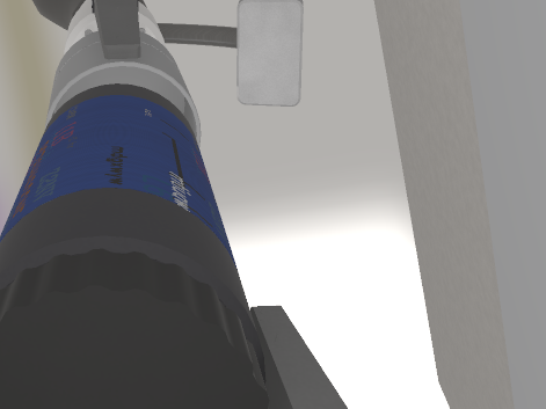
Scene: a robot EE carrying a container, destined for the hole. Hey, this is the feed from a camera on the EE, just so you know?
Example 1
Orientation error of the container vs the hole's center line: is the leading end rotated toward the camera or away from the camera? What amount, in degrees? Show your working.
If it were straight, the container would be seen about 25° from end-on
It's seen about 20° from end-on
Its rear end leans 25 - 20 = 5° toward the camera, so its leading end points away from the camera
So: away, 5°
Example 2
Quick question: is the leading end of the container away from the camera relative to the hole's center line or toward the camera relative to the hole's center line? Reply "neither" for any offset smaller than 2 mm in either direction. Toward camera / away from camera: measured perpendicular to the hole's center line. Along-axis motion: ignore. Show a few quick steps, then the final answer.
Leading end at (118, 159), hole at (122, 137)
Gap along the axis ≈ 40.1 mm
Pushed straight in, it lands at (115, 119)
Its miss has a component of 17.8 px toward the camera
Scale that way ≈ 2.18 px/mm
Offset = 17.8 / 2.18 = 8.2 mm
So: toward
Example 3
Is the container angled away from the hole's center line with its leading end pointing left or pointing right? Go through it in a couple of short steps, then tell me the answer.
Leading end at (118, 159)
50 mm back along its center line: (115, 219)
If it were straight, that would be at (125, 231)
The difference has a component of 8.0 px left
At about 3.44 px/mm, that's 8.0 / 3.44 = 2.3 mm
Its rear end leans asin(2.3 / 50) = 3° that way, so its leading end points right
So: right
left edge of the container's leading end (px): (45, 165)
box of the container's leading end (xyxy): [45, 88, 192, 227]
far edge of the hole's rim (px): (129, 203)
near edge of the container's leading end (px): (111, 88)
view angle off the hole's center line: 23°
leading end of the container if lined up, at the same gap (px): (127, 179)
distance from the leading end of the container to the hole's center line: 8.5 mm
